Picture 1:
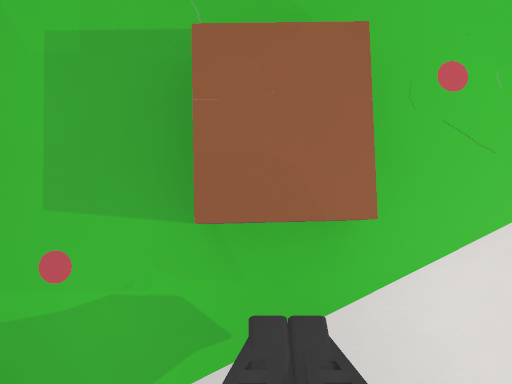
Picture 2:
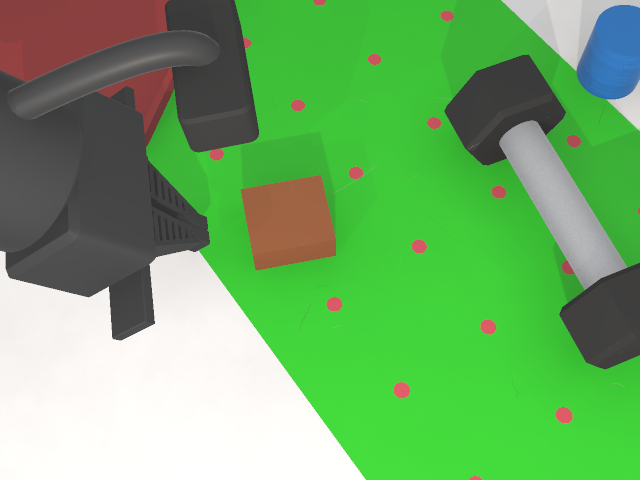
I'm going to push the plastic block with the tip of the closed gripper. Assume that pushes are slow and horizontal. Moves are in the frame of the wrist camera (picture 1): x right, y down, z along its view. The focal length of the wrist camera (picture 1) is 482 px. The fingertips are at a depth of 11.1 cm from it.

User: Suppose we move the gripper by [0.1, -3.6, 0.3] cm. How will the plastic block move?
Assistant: It slides along with almost no turn.

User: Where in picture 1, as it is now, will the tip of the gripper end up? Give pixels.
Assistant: [287, 178]
